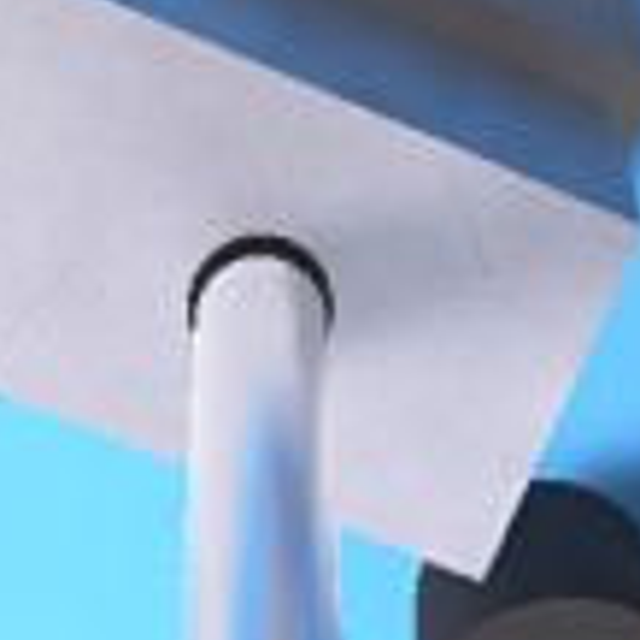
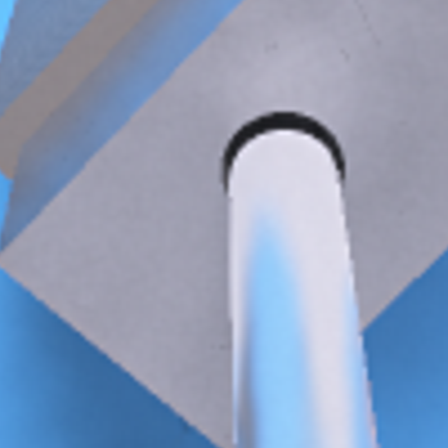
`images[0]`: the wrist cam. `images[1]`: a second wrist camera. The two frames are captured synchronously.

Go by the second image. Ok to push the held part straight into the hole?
Yes. It's lined up and straight, so slide it straight in.
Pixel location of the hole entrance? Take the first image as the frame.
[260, 309]
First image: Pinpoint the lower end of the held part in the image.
[260, 323]
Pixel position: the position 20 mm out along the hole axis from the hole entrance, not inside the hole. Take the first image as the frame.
[260, 423]
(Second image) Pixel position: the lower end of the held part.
[283, 181]
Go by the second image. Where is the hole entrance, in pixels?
[283, 170]
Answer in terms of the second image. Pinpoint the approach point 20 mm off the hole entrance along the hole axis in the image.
[291, 267]
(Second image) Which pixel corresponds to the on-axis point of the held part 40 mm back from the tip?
[302, 409]
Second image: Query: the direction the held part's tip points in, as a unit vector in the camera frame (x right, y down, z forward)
[0.00, -0.38, 0.92]
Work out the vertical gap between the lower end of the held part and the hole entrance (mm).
2.6 mm
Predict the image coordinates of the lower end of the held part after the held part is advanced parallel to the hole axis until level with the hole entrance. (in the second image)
[282, 170]
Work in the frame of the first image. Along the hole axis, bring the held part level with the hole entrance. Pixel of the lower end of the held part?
[260, 309]
